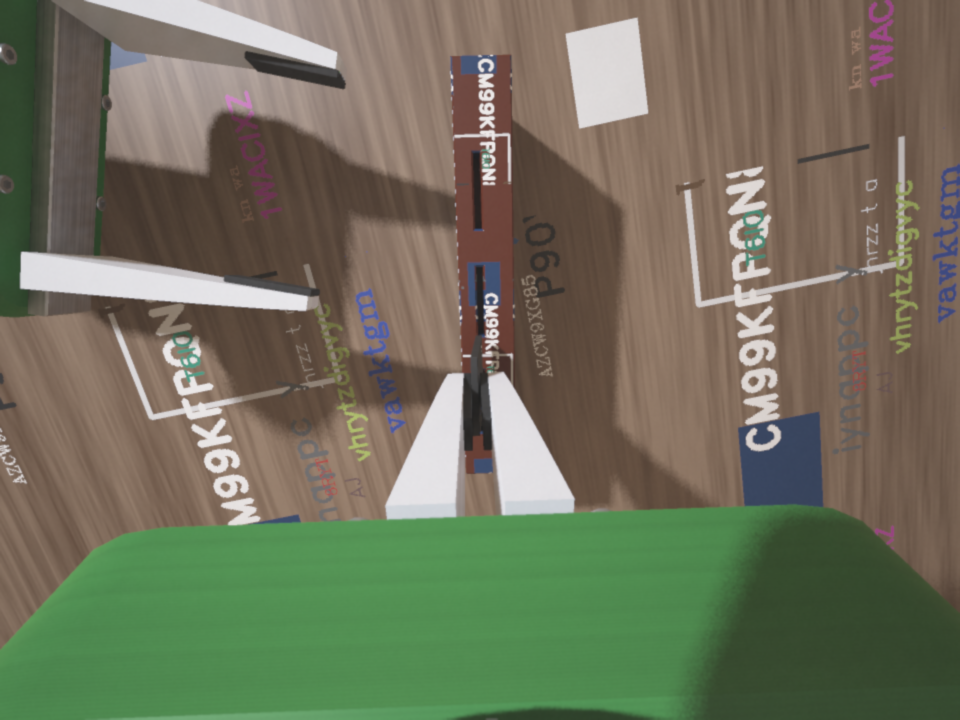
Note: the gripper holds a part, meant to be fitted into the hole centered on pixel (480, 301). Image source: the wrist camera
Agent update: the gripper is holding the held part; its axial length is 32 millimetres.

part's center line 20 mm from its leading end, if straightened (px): (480, 385)

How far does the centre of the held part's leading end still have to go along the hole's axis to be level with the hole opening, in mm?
Can't tell exactly from nearly end-on: probably 2 to 21 mm. A look from the side would help.
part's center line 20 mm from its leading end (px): (477, 385)

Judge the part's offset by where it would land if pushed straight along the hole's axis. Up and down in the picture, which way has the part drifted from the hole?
Down

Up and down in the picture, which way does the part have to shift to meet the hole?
Up
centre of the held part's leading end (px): (479, 368)
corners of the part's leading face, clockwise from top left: (475, 335), (481, 335), (483, 401), (477, 401)

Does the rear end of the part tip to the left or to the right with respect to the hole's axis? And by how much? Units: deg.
left, 3°

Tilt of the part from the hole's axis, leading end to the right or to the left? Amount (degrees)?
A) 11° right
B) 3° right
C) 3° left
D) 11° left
B

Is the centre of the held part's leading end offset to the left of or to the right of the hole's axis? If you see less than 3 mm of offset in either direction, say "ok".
ok
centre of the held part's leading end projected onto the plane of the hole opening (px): (479, 364)
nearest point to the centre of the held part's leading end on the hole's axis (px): (480, 304)
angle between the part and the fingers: 10°
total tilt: 3°
